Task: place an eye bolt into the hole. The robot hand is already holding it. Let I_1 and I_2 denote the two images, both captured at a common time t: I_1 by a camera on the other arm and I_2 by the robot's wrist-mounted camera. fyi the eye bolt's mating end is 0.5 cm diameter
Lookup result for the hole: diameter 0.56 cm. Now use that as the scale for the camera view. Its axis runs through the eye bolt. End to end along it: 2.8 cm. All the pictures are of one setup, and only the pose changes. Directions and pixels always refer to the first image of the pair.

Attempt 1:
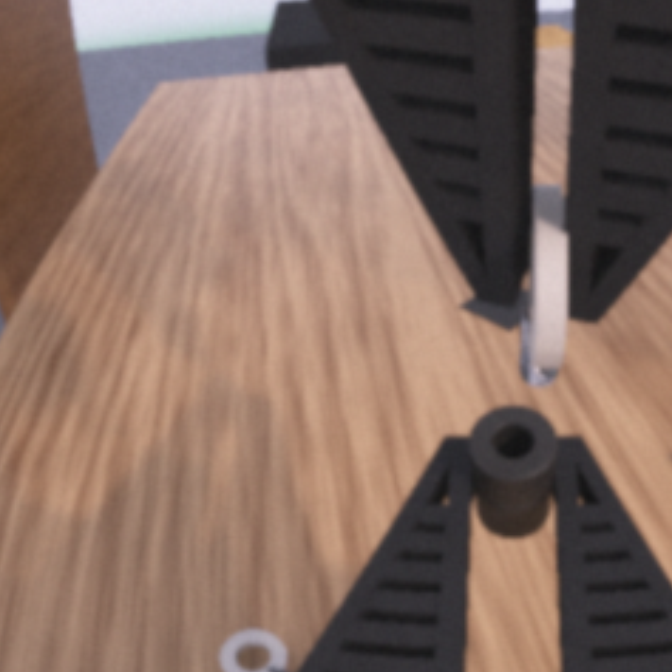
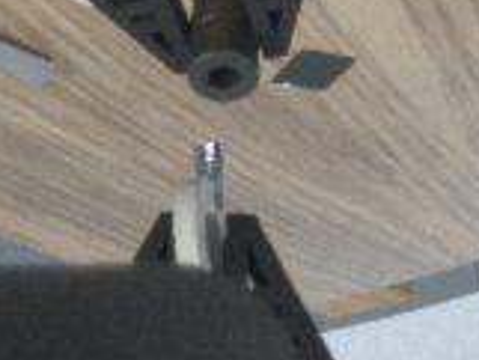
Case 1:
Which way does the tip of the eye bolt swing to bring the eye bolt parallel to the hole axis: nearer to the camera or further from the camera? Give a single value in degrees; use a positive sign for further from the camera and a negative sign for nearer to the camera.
-1.3
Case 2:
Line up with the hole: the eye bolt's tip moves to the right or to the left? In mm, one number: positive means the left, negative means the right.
3.1
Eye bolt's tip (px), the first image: (539, 371)
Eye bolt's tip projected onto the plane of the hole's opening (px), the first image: (536, 419)

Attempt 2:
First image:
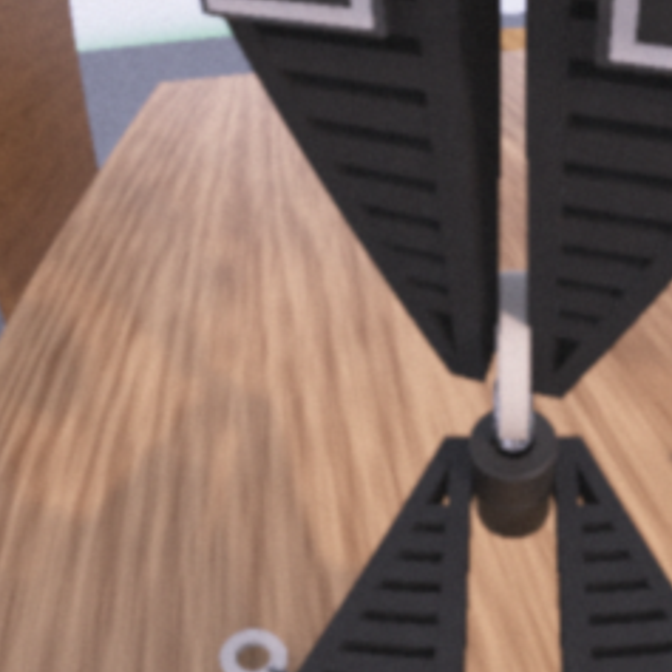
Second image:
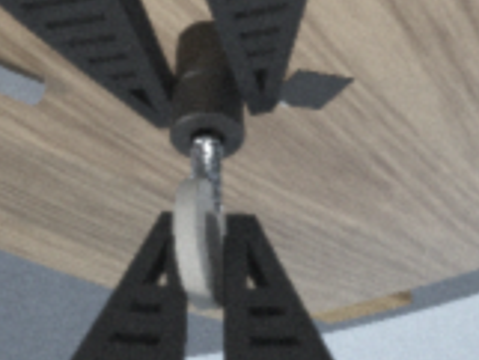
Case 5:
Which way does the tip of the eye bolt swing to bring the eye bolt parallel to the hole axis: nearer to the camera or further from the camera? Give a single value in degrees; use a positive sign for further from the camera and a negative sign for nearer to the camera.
0.0
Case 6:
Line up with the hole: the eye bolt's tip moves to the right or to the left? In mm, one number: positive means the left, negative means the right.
0.0
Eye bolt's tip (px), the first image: (513, 434)
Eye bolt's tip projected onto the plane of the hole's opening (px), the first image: (513, 440)
